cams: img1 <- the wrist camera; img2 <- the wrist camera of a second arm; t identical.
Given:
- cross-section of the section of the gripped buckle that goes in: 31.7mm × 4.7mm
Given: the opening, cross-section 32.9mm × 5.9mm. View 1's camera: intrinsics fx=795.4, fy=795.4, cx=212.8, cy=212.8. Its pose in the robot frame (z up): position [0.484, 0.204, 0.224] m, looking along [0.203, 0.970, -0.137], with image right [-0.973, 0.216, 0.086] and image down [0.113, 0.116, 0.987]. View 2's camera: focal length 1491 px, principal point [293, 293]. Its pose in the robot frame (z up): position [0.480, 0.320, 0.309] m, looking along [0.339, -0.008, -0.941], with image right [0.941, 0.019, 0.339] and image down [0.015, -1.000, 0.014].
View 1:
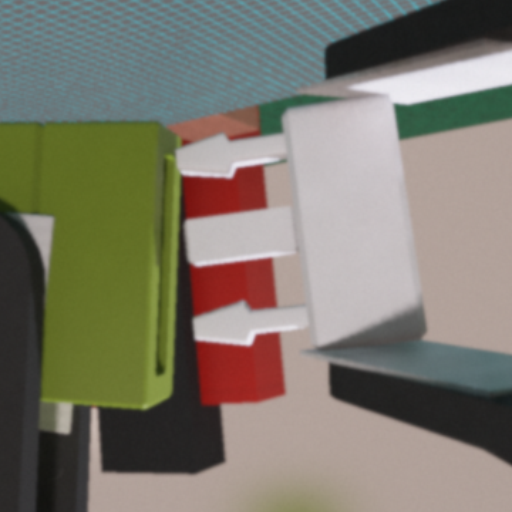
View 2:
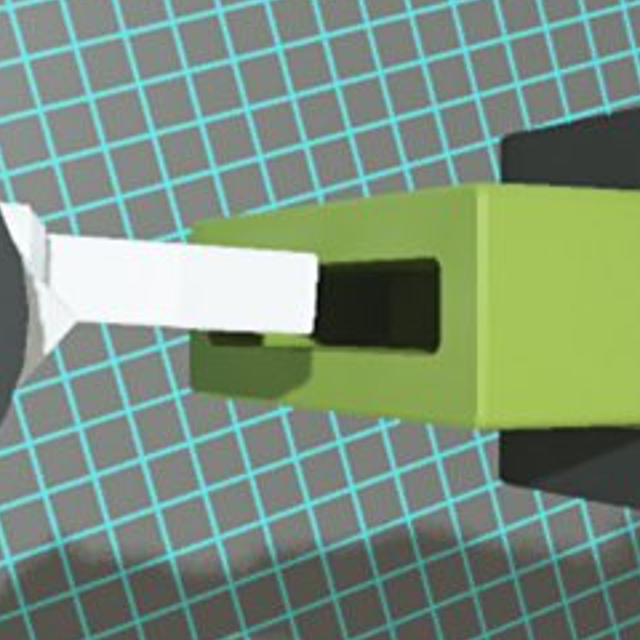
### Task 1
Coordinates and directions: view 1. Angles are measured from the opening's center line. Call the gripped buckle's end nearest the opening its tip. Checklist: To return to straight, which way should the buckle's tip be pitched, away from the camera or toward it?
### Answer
The tip should be pitched 3° away from the camera.
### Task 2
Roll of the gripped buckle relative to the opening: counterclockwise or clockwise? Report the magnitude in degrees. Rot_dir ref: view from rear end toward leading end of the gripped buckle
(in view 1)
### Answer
clockwise, 3°
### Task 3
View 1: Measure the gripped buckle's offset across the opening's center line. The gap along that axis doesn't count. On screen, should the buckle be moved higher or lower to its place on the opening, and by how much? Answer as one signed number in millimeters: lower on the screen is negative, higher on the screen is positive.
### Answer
-3.1 mm
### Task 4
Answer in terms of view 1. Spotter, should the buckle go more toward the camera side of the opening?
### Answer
Yes
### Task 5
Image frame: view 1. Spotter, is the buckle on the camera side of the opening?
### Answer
No
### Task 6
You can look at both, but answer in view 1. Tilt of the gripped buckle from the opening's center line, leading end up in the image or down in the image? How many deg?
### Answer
down, 9°
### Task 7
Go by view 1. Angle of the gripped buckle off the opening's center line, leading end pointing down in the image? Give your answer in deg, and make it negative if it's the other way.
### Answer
9
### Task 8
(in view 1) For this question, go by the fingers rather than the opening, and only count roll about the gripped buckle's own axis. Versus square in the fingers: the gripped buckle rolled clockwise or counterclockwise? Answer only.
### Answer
clockwise
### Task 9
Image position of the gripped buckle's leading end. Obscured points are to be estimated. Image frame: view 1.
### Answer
[188, 243]
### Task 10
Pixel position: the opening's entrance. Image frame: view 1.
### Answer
[165, 263]
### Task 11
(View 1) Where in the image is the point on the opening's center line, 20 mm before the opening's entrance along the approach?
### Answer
[299, 268]
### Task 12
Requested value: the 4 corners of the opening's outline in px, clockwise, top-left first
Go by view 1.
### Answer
[164, 151], [174, 157], [166, 373], [154, 377]
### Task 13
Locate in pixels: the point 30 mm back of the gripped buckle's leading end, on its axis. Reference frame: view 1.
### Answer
[390, 216]
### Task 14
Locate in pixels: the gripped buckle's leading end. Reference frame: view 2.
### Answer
[246, 285]
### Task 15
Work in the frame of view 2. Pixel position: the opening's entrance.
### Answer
[307, 307]
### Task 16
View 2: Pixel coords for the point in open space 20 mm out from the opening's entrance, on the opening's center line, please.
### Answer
[19, 304]
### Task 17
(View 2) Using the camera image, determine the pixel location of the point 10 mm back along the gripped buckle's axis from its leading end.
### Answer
[101, 276]
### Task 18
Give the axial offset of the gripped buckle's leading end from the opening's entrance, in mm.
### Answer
3.1 mm
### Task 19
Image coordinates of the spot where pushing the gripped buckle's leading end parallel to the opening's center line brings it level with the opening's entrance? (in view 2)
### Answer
[286, 286]
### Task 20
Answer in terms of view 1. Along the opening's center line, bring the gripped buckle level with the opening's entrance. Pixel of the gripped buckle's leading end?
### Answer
[168, 243]
